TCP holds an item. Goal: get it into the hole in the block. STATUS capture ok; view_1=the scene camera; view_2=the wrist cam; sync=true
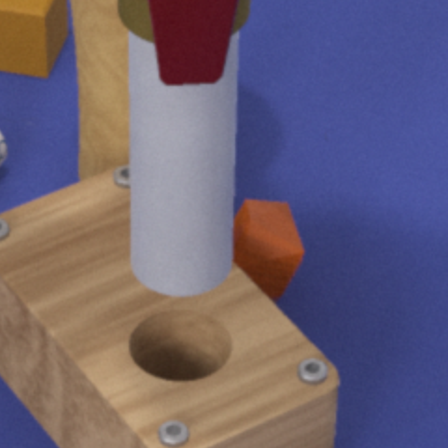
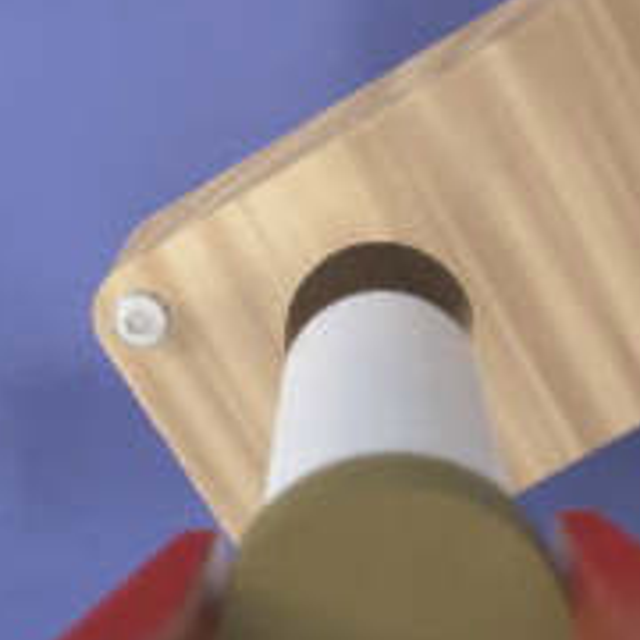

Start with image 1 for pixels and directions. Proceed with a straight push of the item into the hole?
Yes. It's lined up and straight, so slide it straight in.
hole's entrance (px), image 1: [180, 345]
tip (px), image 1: [181, 265]
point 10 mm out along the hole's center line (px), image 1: [180, 309]
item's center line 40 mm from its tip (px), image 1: [182, 106]
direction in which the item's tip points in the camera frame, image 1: [0.02, 0.70, 0.72]
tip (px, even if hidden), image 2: [382, 389]
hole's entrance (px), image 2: [380, 338]
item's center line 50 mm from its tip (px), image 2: [390, 556]
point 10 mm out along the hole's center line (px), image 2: [381, 360]
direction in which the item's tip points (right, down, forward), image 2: [-0.05, -0.42, 0.91]
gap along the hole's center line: 22 mm
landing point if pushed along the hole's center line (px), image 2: [380, 339]
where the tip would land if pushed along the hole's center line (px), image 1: [180, 345]
